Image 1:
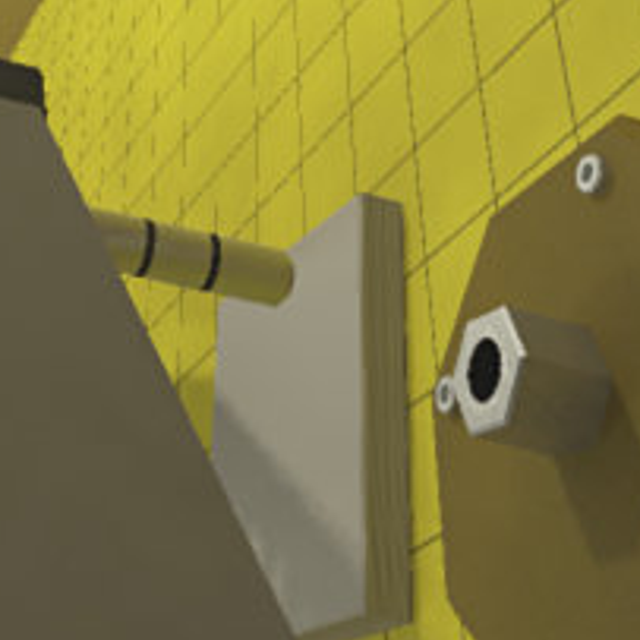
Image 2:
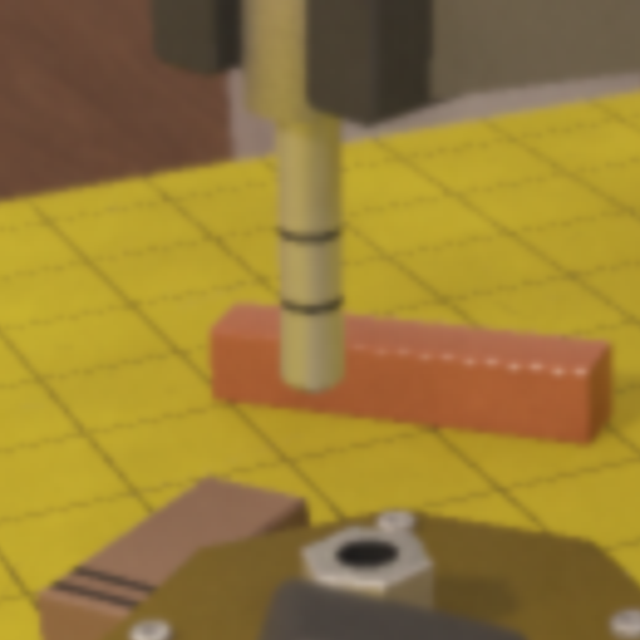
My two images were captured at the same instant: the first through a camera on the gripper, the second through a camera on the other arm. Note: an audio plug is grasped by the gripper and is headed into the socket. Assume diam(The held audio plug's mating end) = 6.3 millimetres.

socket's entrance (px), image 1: (484, 370)
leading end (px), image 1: (286, 279)
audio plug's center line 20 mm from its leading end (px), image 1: (115, 242)
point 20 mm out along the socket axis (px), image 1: (314, 326)
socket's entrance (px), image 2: (367, 554)
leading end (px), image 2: (312, 383)
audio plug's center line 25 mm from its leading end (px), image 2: (309, 150)
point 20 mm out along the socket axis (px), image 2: (359, 381)
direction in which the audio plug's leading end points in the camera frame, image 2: [0.02, 0.90, 0.43]
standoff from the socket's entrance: 22 mm
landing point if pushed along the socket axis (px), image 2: (322, 575)
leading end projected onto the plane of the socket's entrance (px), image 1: (467, 326)
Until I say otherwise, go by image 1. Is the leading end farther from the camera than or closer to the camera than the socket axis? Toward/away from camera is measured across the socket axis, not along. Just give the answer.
farther
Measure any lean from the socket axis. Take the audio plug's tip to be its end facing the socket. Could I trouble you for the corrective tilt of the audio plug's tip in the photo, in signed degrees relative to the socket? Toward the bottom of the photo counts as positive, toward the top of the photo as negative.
+2°
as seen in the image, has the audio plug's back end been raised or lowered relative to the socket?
it's been lowered.
